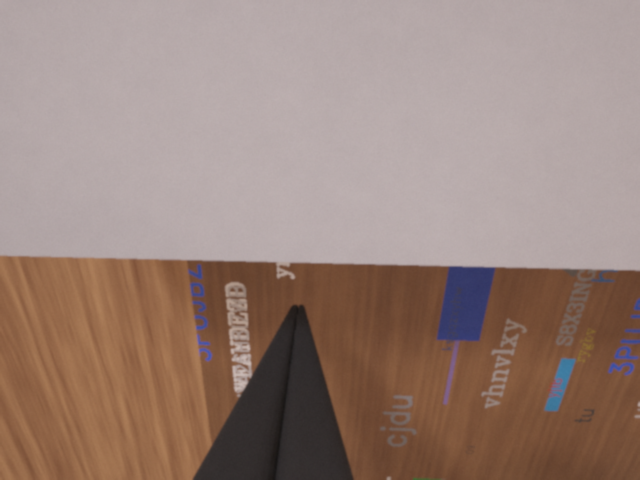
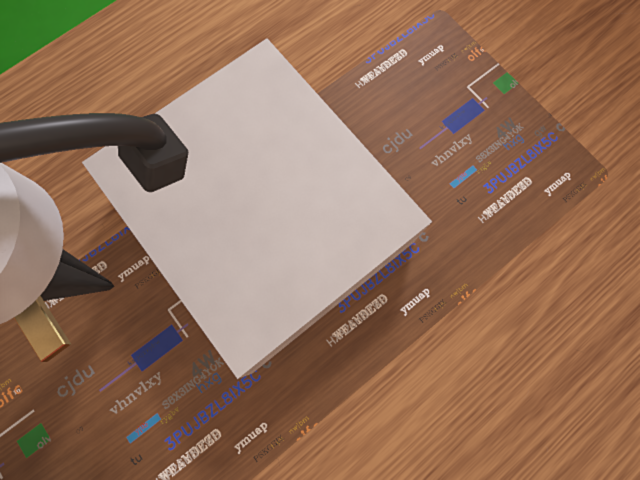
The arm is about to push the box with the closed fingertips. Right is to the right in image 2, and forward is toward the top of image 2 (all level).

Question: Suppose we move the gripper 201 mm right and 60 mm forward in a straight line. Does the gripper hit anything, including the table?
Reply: Yes.
